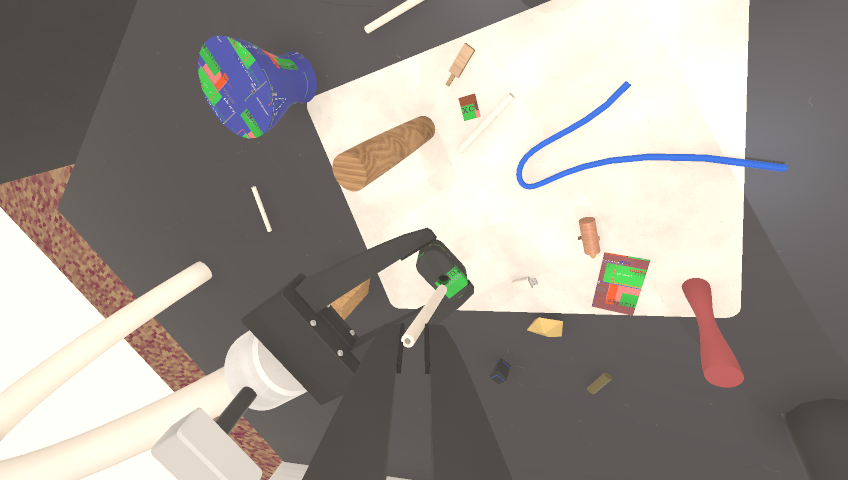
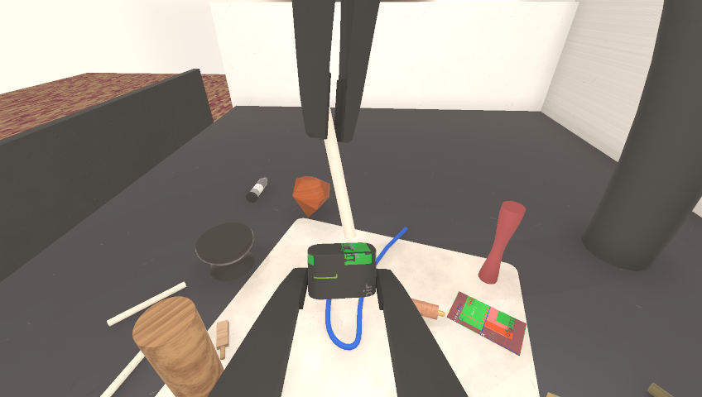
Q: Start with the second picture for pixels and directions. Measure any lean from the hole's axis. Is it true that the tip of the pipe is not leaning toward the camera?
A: Yes
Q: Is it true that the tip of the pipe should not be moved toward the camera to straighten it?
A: No
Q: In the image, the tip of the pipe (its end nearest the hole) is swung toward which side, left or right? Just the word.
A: right
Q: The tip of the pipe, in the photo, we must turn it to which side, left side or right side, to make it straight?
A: left
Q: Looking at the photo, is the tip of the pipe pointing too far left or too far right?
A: It's pointing too far right.
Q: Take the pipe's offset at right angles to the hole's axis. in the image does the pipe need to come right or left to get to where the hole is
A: left
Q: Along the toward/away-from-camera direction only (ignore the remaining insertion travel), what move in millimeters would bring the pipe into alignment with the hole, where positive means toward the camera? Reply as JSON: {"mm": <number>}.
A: {"mm": -2.2}
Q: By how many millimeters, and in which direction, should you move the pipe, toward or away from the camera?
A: 2.2 mm away from the camera
